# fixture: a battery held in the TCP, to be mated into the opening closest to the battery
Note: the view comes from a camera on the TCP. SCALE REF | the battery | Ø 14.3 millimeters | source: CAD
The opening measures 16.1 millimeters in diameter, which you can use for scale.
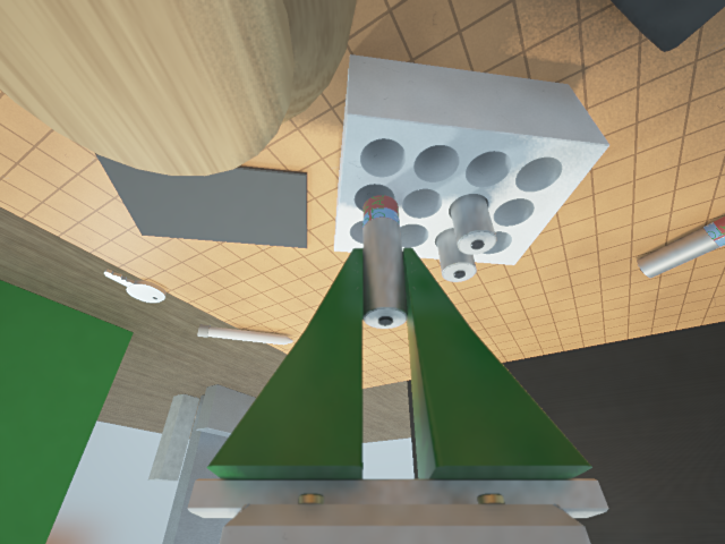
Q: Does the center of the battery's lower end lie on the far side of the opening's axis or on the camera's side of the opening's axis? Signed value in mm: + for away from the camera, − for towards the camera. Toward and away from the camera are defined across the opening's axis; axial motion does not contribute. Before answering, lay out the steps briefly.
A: Leading end at [380, 208], opening at [374, 199]
Gap along the axis ≈ 1.1 mm
Pushed straight in, it lands at [380, 206]
Its miss has a component of 6.7 px away from the camera
Scale that way ≈ 1.86 px/mm
Offset = 6.7 / 1.86 = 3.6 mm
Answer: 3.6
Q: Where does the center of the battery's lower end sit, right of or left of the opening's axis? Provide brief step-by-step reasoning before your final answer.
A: Leading end at [380, 208], opening at [374, 199]
Gap along the axis ≈ 1.1 mm
Pushed straight in, it lands at [380, 206]
Its miss has a component of 5.8 px right
Scale that way ≈ 2.51 px/mm
Offset = 5.8 / 2.51 = 2.3 mm
Answer: right
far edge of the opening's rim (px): [375, 214]
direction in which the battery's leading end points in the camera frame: [0.00, -0.81, 0.58]
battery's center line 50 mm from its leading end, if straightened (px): [385, 319]
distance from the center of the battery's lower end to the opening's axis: 4.3 mm
